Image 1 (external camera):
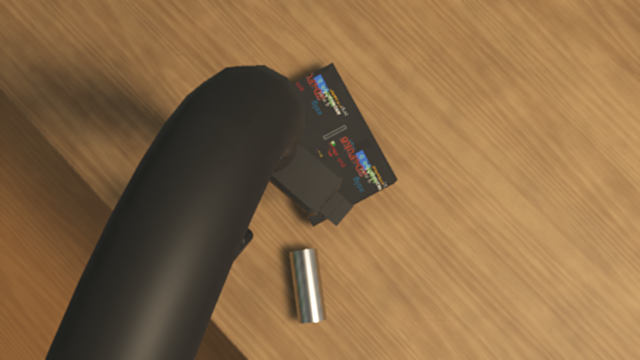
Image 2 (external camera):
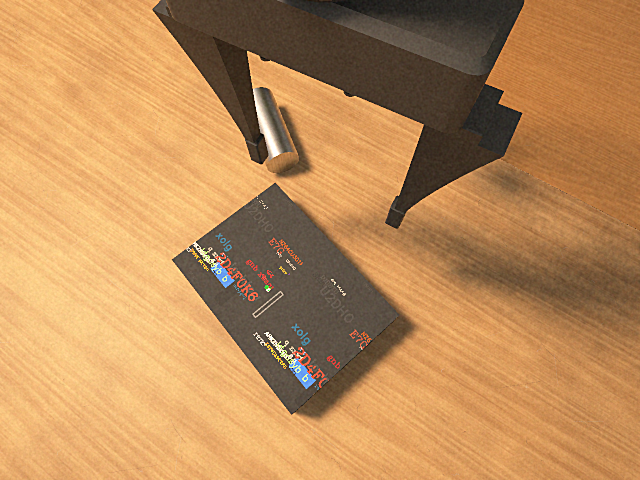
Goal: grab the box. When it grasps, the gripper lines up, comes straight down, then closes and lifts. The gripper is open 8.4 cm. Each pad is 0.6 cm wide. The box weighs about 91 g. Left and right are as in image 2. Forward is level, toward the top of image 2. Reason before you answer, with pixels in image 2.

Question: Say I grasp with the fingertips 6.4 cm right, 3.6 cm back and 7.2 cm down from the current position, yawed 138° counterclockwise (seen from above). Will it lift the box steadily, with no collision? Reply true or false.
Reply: Open fingertips: (389, 227) and (436, 330)
Their height above the table: 1.4 cm
Way in: clear.
Between the pads: nothing. They close 2.0 cm to the side of it.
Answer: false
